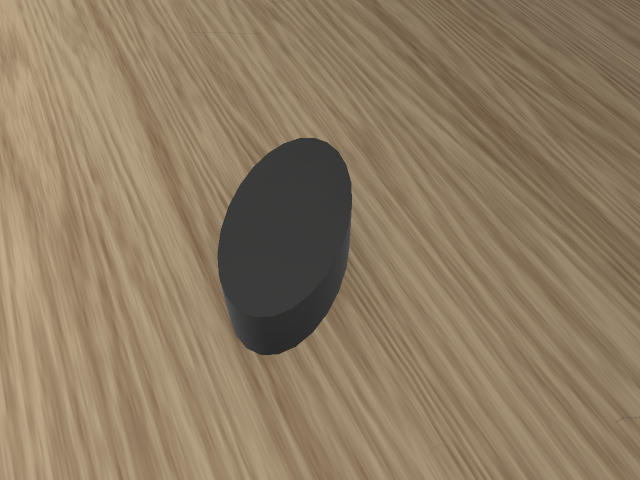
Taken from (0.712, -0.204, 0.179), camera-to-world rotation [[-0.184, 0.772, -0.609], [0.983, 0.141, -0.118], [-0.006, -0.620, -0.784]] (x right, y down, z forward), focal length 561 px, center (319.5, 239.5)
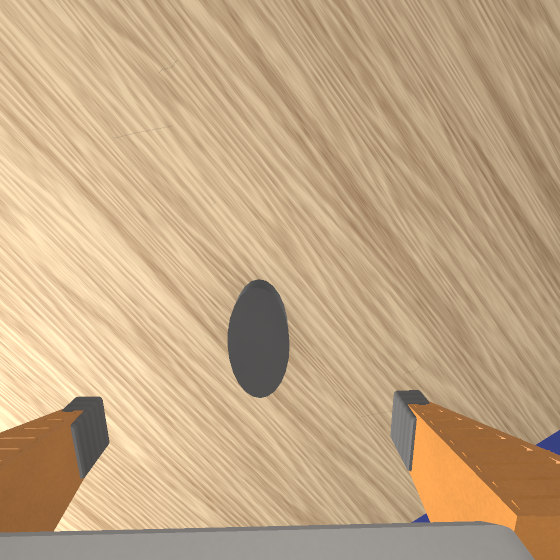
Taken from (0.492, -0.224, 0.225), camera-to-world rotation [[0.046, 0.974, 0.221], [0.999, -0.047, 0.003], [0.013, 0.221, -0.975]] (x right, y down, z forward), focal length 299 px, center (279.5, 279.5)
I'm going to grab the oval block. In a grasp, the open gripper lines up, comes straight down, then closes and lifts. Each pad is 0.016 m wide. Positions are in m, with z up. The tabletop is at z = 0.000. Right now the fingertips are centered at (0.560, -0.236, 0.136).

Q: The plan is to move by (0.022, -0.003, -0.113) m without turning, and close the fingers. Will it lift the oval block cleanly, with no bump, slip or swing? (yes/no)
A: yes

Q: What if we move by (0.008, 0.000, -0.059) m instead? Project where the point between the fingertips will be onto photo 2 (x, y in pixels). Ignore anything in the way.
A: (260, 357)

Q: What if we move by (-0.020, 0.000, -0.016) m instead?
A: (249, 343)

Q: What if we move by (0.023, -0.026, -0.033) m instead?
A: (203, 415)

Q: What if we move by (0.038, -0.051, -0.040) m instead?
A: (160, 435)

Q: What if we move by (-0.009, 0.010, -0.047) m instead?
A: (276, 336)

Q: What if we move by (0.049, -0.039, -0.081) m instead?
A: (205, 402)
